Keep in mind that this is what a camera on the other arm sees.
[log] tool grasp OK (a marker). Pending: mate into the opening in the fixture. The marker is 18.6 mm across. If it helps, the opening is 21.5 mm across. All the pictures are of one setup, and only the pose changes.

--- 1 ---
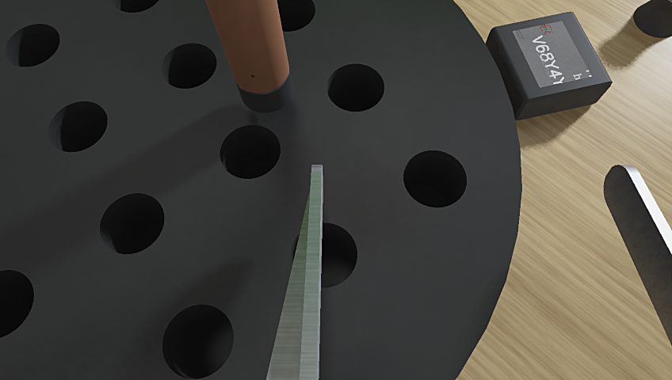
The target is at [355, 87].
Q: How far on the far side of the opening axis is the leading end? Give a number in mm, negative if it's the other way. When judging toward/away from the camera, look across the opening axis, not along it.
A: -2.5

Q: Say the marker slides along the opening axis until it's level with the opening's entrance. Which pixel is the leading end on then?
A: [270, 102]

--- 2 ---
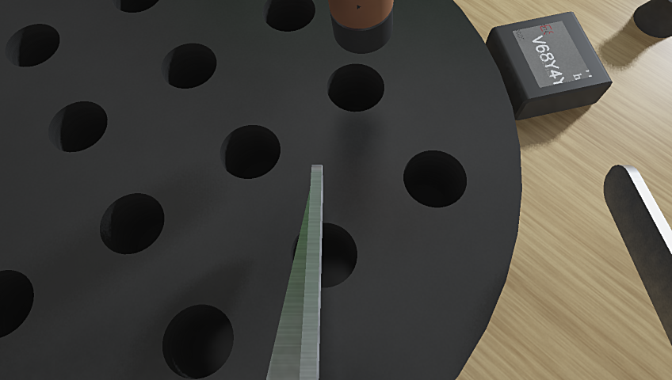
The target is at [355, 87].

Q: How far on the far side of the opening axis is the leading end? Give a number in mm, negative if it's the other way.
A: 0.4

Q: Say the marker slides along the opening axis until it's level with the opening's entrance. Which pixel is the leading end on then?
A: [360, 86]

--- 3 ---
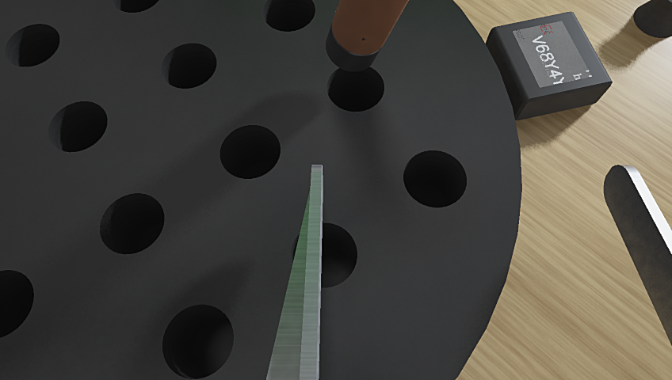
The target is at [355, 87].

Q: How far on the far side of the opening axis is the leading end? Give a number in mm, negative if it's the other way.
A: 7.6

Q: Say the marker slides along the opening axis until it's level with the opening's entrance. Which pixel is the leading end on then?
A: [350, 70]

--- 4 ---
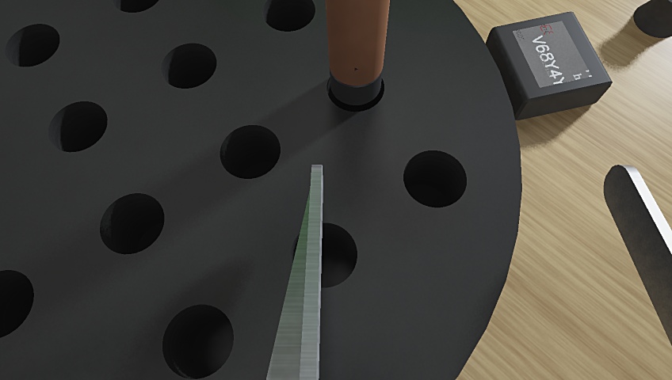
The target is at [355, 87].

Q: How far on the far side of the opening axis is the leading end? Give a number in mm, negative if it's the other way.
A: 0.0

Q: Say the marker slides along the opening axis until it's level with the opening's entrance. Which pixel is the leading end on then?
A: [355, 87]

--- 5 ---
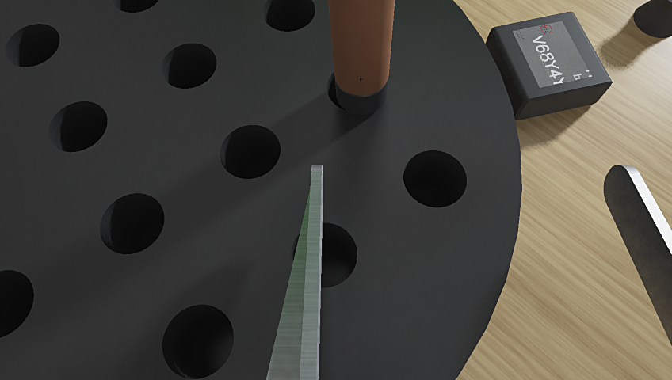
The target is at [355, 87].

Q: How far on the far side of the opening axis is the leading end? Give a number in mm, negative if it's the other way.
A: -3.7

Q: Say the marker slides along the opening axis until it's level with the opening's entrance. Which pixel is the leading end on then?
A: [361, 95]
